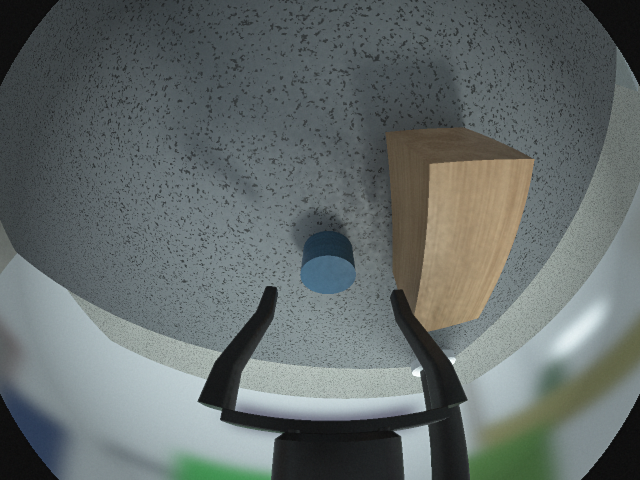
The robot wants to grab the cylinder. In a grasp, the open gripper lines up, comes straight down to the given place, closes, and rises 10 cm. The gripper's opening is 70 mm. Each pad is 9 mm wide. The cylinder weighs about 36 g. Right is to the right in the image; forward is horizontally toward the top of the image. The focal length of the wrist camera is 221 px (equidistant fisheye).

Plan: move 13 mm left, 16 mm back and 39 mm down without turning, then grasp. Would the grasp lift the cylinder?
Yes.

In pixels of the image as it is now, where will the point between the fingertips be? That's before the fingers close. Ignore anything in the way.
(316, 267)
